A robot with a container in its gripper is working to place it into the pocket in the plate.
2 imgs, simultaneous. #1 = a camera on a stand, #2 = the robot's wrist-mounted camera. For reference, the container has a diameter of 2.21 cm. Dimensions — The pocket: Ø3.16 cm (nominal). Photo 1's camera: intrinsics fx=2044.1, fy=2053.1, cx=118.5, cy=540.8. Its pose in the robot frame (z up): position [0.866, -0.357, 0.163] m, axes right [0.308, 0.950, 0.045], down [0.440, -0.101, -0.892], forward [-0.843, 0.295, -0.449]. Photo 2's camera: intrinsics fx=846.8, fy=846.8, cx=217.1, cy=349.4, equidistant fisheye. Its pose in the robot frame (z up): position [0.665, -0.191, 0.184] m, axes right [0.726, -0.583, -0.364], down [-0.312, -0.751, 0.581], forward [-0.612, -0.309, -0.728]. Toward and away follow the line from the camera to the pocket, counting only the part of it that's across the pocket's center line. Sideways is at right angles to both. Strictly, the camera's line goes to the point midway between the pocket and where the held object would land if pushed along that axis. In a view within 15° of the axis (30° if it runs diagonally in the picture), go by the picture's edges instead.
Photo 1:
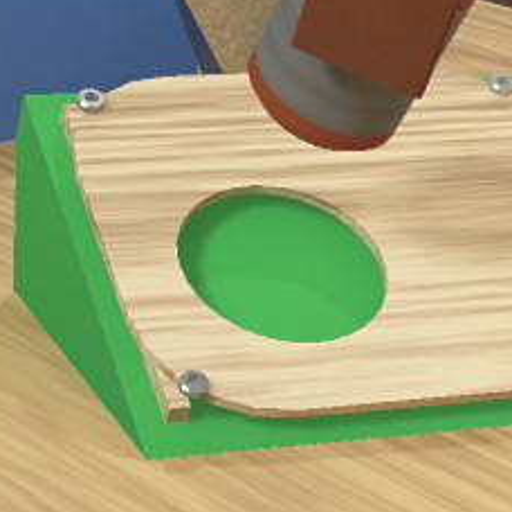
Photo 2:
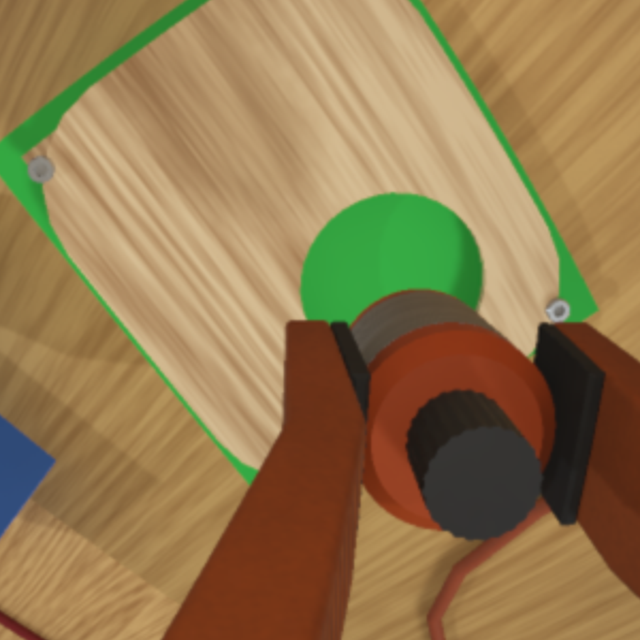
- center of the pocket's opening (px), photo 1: (283, 261)
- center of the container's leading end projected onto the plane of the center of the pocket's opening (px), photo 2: (379, 302)
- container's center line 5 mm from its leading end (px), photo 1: (332, 76)
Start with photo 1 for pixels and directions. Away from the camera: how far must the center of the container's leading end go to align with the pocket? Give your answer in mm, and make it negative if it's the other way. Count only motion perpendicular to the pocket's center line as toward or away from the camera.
-2.6
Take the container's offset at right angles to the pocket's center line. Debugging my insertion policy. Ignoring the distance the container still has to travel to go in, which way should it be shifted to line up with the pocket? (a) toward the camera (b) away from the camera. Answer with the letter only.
a
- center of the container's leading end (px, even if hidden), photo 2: (415, 366)
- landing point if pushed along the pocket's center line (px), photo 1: (269, 244)
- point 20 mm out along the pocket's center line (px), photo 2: (422, 329)
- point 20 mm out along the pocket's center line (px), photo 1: (318, 159)
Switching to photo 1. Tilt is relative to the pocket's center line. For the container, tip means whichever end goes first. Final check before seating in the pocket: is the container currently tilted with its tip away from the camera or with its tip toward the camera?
It is tilted with its tip 4.1° toward the camera.
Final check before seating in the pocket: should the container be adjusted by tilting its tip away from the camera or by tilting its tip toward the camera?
It should be adjusted by tilting its tip 4.1° away from the camera.
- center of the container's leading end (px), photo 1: (316, 103)
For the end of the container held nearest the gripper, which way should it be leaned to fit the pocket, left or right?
left
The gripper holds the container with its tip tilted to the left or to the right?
The tip is tilted to the left.
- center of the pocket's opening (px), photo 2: (394, 286)
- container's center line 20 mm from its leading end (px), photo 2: (440, 408)
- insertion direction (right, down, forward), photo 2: [0.00, -0.38, 0.93]
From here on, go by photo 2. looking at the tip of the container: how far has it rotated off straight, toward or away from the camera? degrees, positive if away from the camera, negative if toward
+10.3°
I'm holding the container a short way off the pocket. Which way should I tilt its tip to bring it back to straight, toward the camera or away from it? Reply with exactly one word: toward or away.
toward
